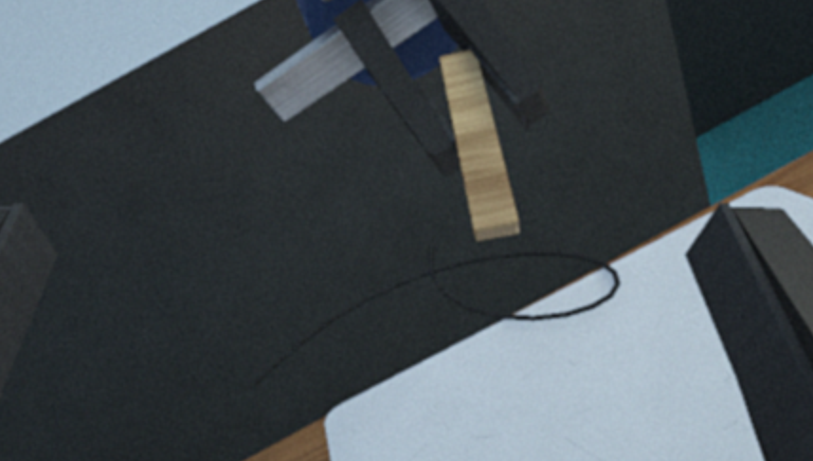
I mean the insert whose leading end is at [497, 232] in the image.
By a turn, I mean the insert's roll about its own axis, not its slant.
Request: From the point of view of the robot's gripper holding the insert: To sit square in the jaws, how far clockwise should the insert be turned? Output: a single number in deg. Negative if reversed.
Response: 15

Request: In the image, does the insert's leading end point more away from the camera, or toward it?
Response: Toward
